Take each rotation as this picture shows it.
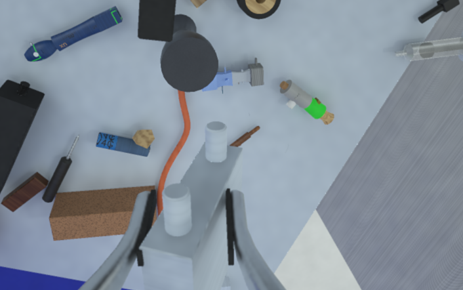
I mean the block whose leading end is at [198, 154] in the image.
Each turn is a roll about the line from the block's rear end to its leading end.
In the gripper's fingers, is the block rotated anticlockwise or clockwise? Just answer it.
Clockwise
